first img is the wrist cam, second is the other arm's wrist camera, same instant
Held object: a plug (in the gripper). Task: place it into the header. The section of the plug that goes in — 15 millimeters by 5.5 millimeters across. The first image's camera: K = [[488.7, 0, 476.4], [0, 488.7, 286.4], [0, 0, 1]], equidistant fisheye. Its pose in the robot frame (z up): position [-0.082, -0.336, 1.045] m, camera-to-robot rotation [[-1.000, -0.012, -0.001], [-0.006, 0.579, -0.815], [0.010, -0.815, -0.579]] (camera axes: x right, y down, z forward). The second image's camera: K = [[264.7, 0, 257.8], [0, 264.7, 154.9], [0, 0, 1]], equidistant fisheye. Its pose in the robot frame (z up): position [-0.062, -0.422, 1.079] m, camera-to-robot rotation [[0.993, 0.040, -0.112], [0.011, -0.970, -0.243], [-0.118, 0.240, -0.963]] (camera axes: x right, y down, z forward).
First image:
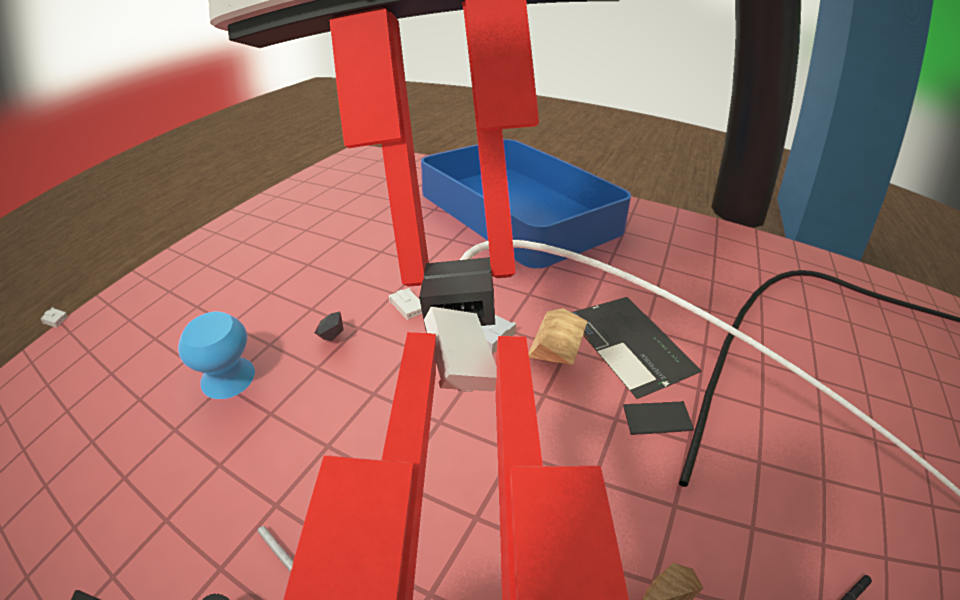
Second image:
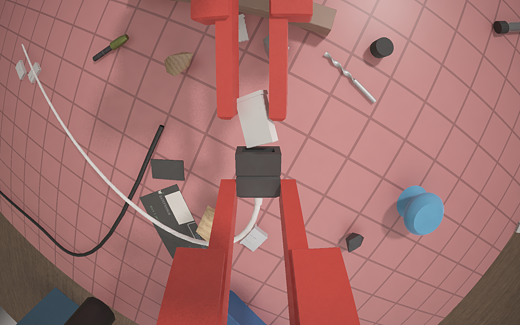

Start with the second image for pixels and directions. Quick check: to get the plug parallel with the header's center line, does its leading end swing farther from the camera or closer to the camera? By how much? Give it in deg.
Farther, 16 deg

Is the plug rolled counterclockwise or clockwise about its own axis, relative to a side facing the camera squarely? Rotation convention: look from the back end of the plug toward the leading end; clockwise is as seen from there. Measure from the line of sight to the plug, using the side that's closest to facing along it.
Clockwise

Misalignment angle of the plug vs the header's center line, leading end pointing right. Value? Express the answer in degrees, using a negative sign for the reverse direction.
+14

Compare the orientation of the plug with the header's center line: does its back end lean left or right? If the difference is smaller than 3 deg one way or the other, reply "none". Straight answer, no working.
Left

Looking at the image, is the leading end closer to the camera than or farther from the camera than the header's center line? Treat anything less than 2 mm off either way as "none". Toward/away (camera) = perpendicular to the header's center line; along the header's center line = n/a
none

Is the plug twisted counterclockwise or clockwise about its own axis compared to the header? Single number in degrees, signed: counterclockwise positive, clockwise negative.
-31

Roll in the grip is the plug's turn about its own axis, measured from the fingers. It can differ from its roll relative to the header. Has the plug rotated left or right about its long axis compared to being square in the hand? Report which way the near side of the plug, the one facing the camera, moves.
Left
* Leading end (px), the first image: (450, 316)
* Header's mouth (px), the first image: (457, 311)
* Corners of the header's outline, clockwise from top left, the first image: (430, 305), (482, 300), (484, 317), (433, 321)
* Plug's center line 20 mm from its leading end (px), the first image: (467, 369)
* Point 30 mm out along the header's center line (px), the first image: (453, 376)
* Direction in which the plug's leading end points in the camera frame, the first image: [-0.27, -0.67, 0.69]
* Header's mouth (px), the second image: (258, 150)
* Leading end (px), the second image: (262, 144)
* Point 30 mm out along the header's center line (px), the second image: (258, 88)
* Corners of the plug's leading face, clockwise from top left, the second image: (247, 148), (253, 146), (278, 140), (272, 142)
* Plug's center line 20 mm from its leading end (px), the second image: (252, 104)
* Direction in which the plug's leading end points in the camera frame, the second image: [0.25, 0.97, 0.06]
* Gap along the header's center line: 2.9 mm
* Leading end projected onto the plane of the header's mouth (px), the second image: (262, 150)
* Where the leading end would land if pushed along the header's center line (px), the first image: (450, 310)
